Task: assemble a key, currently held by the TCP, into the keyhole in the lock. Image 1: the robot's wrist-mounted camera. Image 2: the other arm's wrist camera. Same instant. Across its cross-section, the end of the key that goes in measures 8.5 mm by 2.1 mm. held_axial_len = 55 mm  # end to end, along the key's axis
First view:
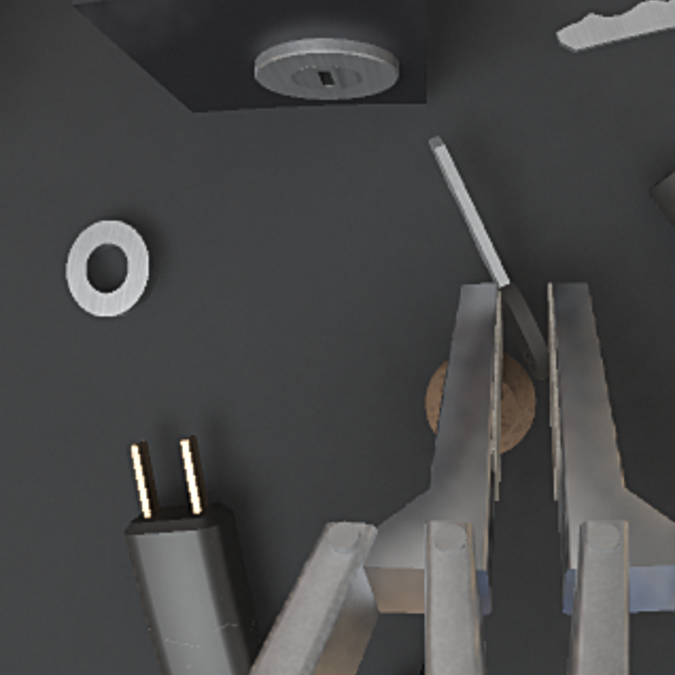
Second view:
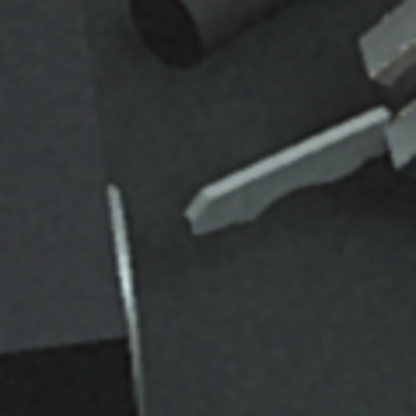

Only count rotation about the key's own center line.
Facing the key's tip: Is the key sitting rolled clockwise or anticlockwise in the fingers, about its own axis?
anticlockwise
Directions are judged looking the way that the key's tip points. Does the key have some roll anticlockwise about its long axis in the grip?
no
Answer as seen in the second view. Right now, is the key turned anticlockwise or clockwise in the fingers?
anticlockwise
